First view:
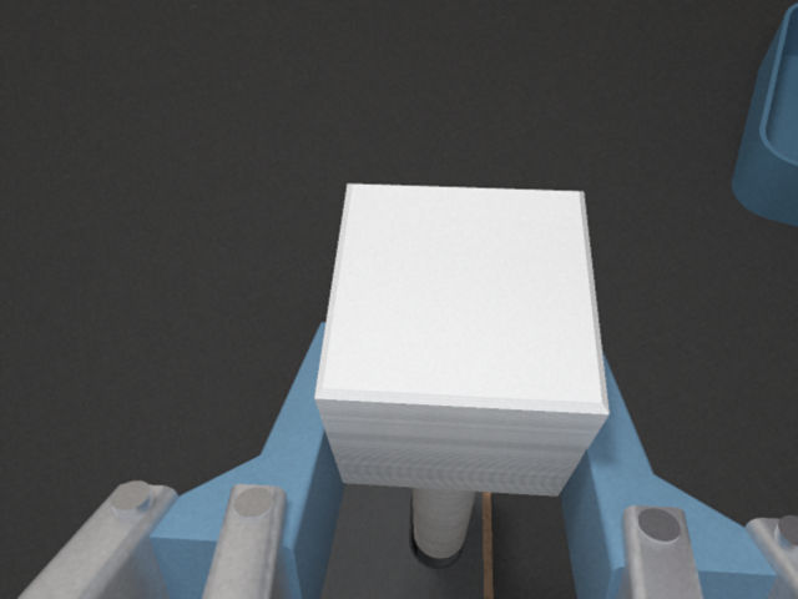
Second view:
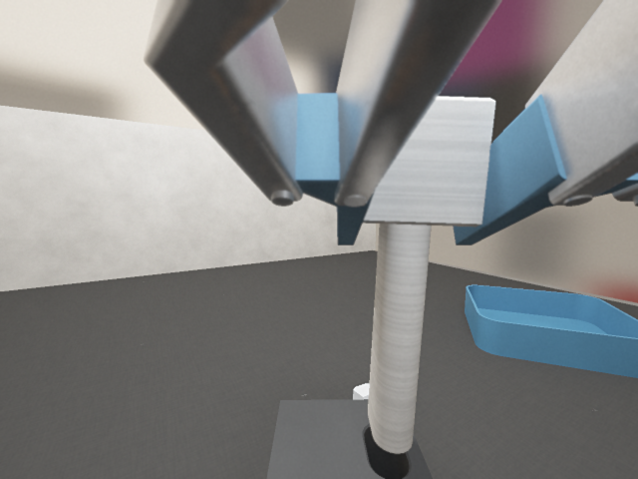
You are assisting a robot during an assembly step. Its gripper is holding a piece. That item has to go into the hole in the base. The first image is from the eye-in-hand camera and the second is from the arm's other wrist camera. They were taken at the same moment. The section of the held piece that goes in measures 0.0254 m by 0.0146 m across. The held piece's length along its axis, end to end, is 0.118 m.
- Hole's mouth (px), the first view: (437, 520)
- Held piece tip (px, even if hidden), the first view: (440, 512)
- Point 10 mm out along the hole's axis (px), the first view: (436, 511)
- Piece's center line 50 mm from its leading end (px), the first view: (445, 453)
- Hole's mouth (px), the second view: (385, 447)
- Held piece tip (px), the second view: (388, 427)
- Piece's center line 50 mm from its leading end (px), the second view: (397, 306)
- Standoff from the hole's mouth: 8.8 mm
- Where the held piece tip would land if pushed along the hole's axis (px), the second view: (387, 447)
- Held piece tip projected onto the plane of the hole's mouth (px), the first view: (440, 520)
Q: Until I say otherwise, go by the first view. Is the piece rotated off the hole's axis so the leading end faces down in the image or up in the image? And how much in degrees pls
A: Up, 0.9°
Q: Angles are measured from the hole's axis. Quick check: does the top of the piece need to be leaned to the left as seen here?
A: Yes.
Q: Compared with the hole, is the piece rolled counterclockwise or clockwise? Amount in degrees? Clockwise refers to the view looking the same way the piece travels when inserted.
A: Clockwise, 0.8°
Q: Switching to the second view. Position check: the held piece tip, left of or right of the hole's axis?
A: Right
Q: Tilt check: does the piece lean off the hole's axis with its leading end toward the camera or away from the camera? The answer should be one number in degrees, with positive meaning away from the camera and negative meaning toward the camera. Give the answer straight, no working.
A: 0.2
